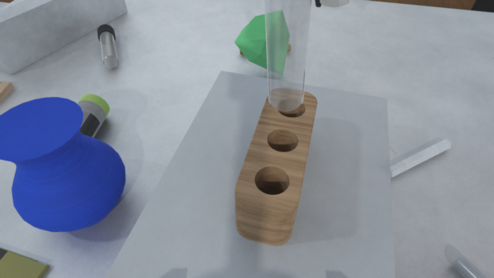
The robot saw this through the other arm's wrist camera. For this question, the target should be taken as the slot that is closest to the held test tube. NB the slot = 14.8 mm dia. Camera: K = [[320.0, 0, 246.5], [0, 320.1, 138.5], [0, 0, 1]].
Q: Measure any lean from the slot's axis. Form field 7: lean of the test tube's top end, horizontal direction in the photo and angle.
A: Left, 4°

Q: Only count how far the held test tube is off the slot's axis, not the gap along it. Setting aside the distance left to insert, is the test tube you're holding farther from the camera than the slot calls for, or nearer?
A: Nearer

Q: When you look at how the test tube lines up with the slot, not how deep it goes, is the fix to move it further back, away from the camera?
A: Yes

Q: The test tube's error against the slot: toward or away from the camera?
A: Toward

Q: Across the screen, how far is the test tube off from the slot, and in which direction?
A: 0.9 mm to the left

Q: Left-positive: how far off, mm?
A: 0.9 mm

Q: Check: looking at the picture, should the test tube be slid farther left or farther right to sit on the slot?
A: Farther right

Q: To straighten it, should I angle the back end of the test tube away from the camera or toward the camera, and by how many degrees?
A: Away from the camera, 7 degrees
